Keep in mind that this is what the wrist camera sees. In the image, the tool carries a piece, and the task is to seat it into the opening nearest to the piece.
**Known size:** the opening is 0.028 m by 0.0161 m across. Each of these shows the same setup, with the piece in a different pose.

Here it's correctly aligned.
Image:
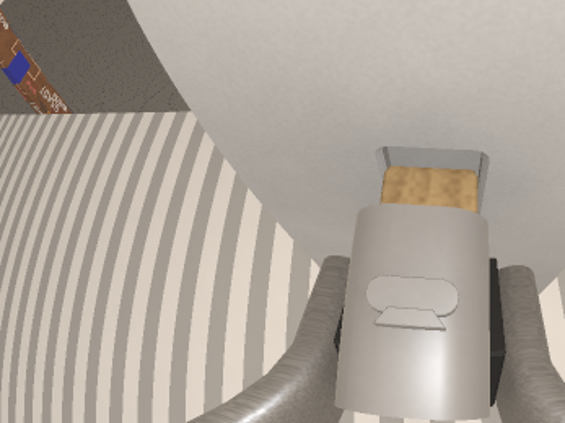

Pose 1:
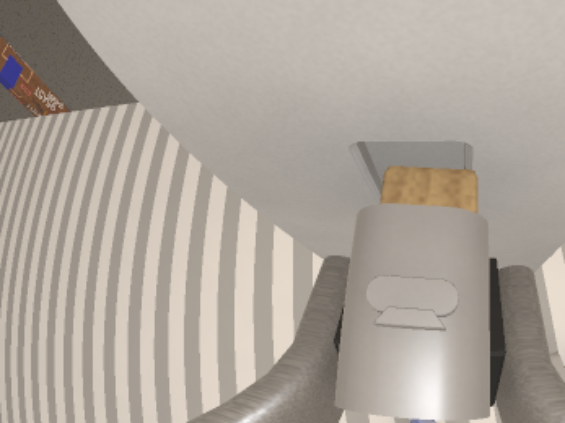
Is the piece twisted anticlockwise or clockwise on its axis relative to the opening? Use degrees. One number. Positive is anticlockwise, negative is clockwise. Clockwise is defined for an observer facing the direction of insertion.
-1.6
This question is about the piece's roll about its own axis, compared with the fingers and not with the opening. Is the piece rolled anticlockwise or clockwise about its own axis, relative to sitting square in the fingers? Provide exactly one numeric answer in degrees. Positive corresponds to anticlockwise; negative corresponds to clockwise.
0.0
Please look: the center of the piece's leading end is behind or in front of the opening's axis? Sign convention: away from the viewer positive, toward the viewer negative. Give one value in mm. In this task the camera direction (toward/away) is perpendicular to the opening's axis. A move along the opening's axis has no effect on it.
4.9
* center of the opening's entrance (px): (418, 183)
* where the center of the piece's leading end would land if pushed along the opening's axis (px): (433, 194)

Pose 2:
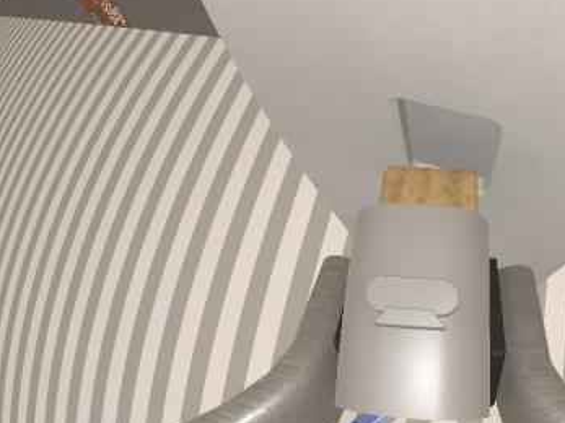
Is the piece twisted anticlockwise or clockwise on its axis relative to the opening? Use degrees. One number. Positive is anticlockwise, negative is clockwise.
0.6
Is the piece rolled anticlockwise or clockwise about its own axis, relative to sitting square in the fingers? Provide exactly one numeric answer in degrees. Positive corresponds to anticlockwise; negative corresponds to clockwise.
0.0
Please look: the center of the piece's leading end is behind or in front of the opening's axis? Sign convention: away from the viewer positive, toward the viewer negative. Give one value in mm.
4.7
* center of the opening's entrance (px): (444, 155)
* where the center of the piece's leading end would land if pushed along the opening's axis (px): (444, 166)

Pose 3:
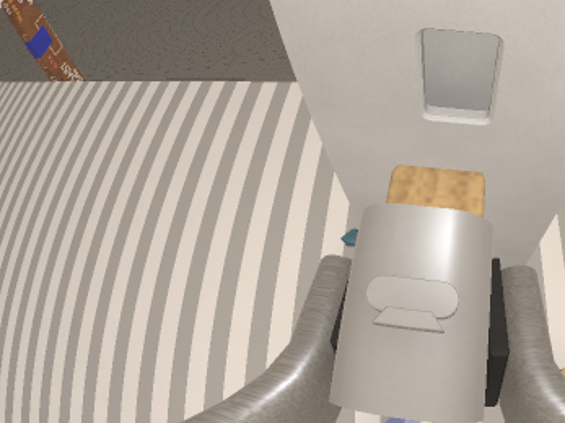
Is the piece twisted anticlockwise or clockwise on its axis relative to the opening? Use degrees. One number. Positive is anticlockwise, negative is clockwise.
0.0
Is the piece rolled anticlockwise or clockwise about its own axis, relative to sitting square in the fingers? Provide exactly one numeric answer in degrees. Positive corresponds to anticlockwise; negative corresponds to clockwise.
0.0
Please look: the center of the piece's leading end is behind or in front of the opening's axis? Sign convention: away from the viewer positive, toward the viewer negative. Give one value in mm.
0.1
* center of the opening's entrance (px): (457, 82)
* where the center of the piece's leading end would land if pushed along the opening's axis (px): (455, 82)

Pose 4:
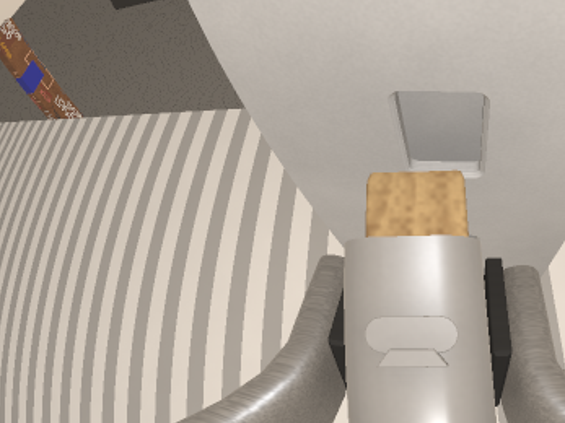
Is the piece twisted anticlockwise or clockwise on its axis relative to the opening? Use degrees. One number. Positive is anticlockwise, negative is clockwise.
-2.4
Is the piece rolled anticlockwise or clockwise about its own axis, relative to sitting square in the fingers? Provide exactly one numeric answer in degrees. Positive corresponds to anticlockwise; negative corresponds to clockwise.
-0.4
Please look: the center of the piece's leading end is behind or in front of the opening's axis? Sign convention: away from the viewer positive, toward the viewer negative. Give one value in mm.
-2.5
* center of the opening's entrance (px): (441, 141)
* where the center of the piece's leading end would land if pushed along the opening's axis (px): (426, 132)

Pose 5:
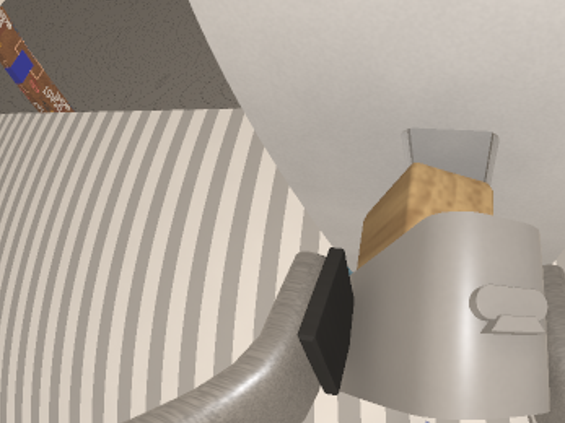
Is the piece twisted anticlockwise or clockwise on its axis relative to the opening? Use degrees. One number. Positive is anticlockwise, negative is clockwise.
-27.0
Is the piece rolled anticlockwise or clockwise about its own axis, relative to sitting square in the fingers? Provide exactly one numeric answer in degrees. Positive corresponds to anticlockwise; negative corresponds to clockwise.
-27.0
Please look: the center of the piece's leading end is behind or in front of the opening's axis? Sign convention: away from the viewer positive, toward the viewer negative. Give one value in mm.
-6.7
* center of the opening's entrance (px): (449, 171)
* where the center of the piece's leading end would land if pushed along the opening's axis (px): (426, 152)

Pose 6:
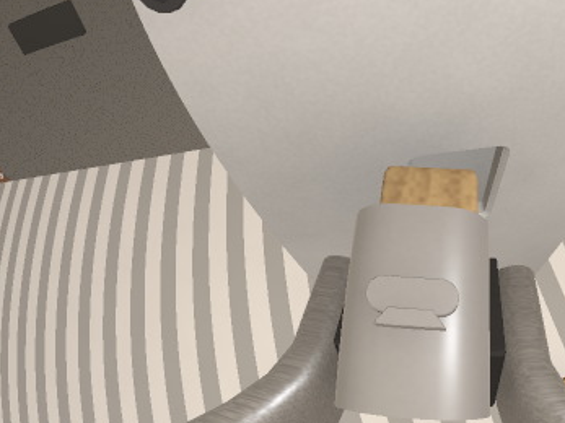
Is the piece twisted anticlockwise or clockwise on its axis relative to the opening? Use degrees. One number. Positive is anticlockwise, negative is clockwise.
2.8
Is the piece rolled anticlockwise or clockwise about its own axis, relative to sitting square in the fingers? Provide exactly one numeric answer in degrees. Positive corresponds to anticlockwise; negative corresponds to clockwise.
0.0
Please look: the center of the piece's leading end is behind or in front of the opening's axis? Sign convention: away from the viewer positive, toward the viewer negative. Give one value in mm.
-5.5
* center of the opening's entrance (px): (455, 193)
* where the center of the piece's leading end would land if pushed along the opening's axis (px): (429, 184)

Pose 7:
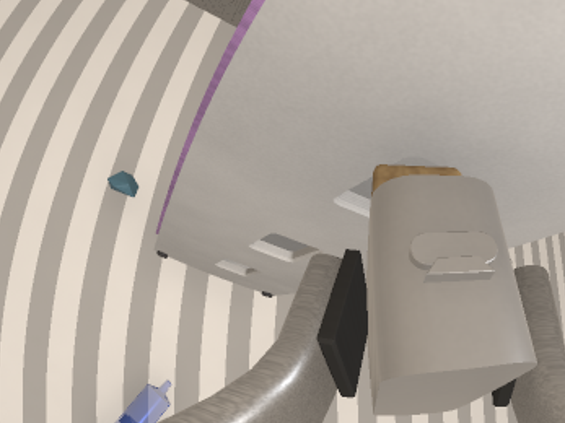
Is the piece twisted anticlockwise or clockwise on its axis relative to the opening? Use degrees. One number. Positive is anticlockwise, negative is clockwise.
30.9
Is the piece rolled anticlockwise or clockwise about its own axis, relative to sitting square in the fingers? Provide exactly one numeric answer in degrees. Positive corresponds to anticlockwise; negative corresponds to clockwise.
-10.3
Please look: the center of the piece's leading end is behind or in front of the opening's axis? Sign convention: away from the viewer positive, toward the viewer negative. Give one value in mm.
-3.0
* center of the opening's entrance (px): (403, 197)
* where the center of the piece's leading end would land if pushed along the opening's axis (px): (410, 192)
